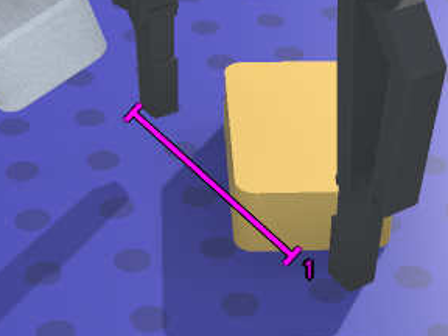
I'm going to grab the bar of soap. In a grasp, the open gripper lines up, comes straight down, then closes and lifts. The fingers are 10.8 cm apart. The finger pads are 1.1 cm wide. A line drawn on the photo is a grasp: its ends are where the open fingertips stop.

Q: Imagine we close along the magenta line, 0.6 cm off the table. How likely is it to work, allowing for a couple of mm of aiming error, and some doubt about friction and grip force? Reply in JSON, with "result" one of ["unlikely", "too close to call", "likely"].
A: {"result": "unlikely"}
